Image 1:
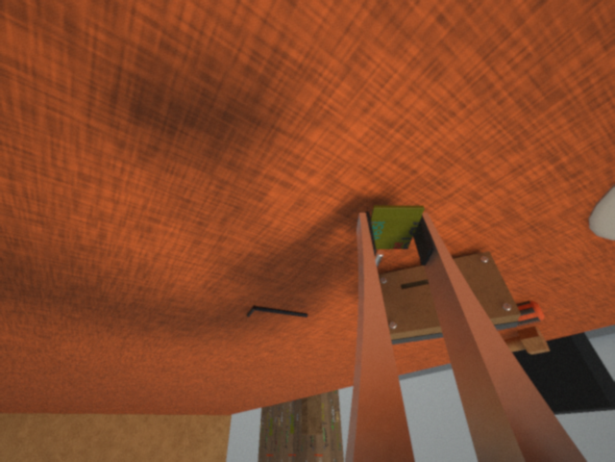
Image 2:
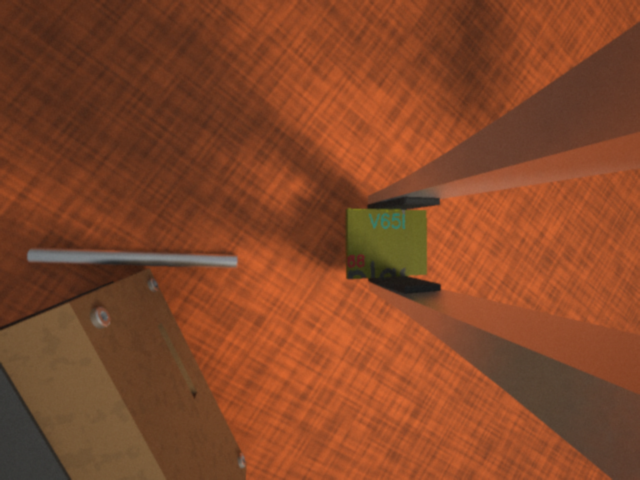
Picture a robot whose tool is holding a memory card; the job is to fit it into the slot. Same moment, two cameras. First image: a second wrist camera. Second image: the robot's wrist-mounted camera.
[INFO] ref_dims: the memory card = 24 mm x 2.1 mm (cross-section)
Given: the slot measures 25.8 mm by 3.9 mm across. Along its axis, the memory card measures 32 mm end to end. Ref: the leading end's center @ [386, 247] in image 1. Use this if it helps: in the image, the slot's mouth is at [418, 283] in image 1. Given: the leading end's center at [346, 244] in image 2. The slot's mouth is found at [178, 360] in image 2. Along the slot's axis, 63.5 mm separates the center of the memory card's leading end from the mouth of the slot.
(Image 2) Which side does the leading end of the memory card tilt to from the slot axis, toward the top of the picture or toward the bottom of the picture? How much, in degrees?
21° up
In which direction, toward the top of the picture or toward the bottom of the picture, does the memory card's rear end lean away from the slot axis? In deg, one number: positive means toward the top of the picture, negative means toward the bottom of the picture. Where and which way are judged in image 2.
-21
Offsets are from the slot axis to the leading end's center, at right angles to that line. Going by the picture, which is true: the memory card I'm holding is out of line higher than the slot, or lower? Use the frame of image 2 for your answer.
higher
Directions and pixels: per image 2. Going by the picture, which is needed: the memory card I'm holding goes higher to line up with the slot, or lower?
lower
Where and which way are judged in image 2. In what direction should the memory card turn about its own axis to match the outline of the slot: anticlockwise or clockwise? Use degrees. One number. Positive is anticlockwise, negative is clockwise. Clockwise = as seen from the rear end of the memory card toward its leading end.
+1
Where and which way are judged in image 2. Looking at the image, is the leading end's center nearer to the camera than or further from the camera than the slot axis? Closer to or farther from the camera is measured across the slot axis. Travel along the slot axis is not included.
nearer
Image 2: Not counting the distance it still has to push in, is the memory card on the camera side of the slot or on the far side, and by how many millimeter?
On the camera side, 6.4 mm.
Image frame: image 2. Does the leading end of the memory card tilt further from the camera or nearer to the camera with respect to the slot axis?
nearer
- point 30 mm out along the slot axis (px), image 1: [413, 264]
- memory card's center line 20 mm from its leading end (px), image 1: [393, 223]
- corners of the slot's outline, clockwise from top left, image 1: [400, 284], [436, 277], [438, 282], [401, 289]
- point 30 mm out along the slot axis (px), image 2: [268, 316]
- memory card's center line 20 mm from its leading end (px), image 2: [397, 242]
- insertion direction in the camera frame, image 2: [-0.89, 0.39, -0.22]
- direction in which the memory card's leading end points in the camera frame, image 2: [-0.95, 0.01, -0.31]
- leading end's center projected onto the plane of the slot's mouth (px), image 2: [156, 330]
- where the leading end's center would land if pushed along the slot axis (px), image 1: [403, 291]
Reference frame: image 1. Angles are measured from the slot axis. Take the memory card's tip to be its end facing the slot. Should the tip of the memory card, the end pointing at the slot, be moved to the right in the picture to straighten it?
Yes
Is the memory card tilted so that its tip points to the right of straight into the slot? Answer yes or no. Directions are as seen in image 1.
no
